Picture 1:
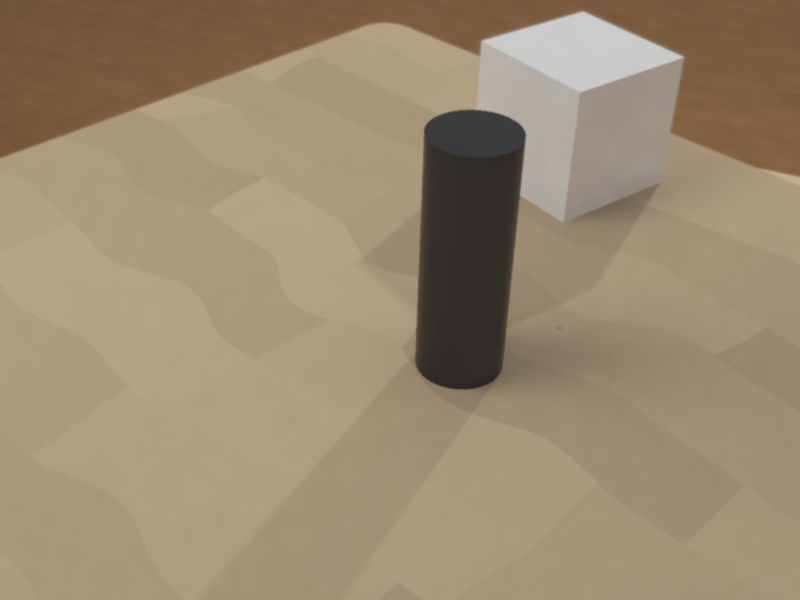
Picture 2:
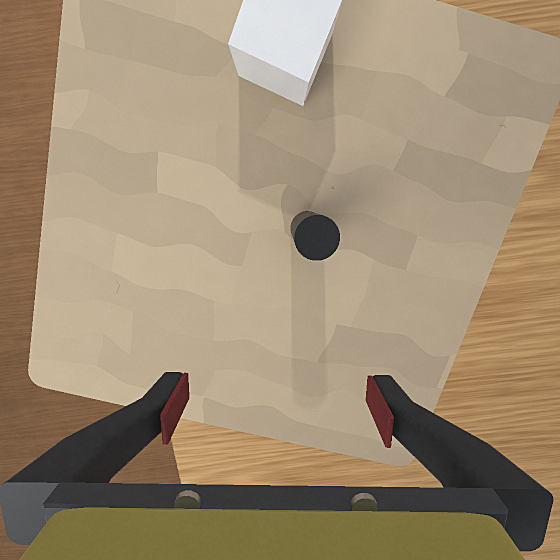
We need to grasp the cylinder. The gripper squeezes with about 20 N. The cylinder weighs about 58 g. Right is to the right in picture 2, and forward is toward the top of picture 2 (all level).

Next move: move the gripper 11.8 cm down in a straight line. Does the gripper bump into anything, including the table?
No
